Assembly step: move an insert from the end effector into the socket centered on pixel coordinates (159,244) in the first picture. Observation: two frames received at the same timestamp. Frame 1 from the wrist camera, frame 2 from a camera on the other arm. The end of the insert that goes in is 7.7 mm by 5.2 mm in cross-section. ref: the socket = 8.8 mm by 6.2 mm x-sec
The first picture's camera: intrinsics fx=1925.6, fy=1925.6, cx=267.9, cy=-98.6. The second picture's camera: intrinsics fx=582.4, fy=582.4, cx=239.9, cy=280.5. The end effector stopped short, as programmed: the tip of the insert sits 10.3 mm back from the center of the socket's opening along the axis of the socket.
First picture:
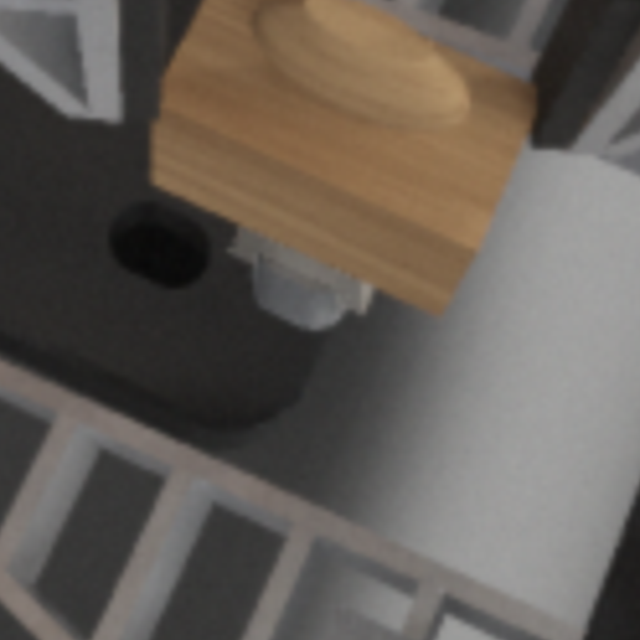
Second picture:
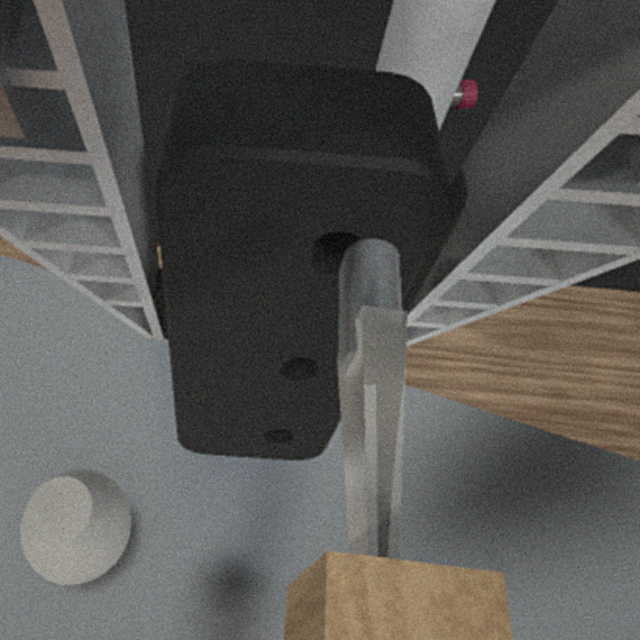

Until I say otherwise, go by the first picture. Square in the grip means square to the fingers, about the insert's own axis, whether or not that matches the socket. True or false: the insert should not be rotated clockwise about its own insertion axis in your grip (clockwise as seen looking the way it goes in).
True

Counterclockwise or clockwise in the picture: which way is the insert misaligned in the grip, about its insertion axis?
clockwise

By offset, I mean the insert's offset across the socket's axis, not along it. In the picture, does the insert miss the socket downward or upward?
It misses downward in the picture.

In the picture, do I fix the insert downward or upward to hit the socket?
Fix it upward in the picture.

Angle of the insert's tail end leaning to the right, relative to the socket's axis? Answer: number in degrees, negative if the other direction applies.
0

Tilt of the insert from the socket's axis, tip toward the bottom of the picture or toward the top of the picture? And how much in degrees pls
4° down

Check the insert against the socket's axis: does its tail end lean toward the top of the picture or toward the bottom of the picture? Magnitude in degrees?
4° up

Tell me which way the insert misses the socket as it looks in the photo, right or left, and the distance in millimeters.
Right, 10.7 millimeters

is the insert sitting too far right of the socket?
yes
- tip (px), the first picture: (298, 290)
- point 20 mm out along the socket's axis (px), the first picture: (162, 188)
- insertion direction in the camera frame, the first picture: [-0.06, 0.37, 0.93]
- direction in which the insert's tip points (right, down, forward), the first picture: [-0.05, 0.43, 0.90]
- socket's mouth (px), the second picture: (335, 253)
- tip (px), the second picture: (368, 261)
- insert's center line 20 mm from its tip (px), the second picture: (371, 461)
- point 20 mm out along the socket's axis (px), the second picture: (344, 401)
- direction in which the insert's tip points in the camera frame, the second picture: [0.11, -0.83, 0.55]
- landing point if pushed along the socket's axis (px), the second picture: (360, 187)
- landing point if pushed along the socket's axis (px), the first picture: (288, 313)

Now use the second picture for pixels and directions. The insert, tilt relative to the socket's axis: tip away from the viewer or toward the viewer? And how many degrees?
1° toward

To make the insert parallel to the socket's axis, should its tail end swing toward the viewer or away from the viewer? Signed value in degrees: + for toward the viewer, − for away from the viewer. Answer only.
1

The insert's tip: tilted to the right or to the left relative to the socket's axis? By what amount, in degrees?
4° right

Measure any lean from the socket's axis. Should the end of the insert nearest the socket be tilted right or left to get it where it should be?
left
